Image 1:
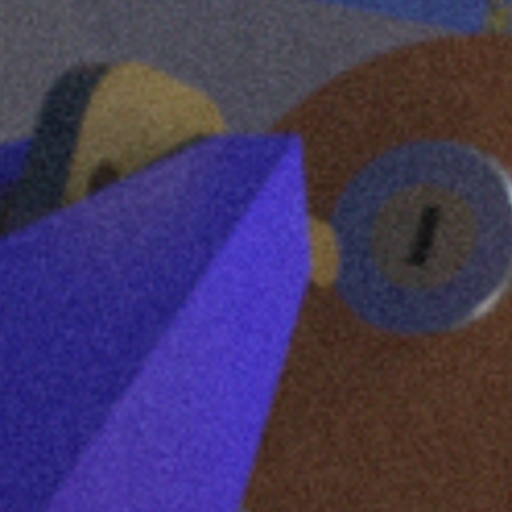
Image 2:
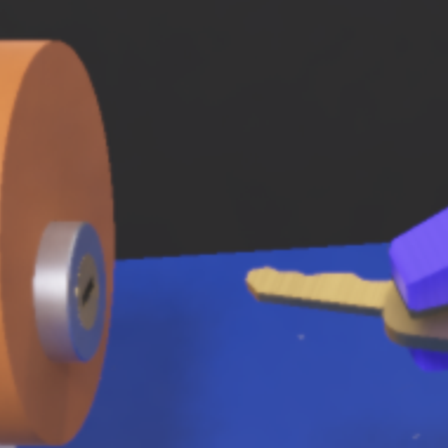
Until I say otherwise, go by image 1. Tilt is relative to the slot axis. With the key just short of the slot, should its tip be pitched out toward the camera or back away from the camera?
Back away from the camera
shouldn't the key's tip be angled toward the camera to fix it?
no
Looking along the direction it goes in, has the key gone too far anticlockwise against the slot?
Yes
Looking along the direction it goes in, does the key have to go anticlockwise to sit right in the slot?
No
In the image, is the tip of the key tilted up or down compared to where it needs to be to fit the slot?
down
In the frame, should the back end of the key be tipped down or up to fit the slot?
down
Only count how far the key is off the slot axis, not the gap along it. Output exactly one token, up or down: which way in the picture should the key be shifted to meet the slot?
up
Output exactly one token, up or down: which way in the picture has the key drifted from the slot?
down
